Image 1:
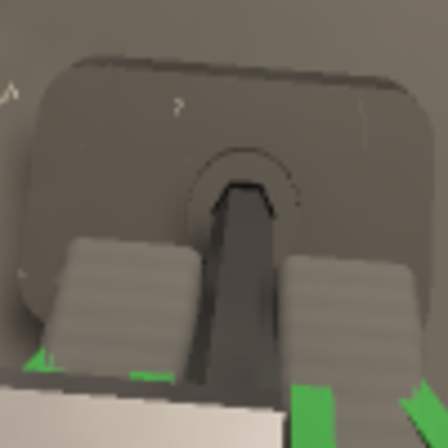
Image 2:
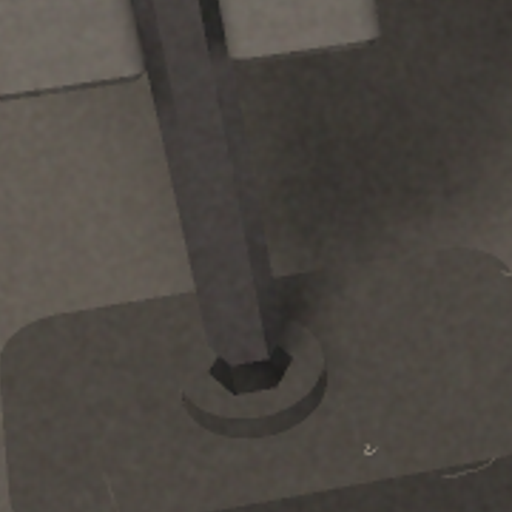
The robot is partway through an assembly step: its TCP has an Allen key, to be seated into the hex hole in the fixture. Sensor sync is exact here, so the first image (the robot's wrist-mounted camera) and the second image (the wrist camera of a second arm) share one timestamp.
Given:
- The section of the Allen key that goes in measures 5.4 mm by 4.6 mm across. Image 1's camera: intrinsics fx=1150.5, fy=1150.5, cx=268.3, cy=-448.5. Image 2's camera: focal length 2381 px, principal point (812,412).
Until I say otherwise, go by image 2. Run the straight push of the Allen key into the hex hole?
Yes. It's lined up and straight, so push it straight in.
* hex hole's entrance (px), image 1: (243,213)
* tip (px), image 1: (242,217)
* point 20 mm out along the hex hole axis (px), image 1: (238,273)
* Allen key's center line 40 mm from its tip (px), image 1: (231,377)
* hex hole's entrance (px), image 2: (250,365)
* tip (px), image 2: (246,342)
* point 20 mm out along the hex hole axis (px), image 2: (209,161)
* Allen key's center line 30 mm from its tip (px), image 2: (179,14)
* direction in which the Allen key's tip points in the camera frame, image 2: [-0.04, 0.67, 0.75]
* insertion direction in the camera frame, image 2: [-0.04, 0.67, 0.75]
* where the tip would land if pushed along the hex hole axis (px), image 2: (251,367)
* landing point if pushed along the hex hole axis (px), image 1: (243,210)
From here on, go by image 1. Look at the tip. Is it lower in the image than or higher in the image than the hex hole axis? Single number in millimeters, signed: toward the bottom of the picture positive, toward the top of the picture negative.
-0.3
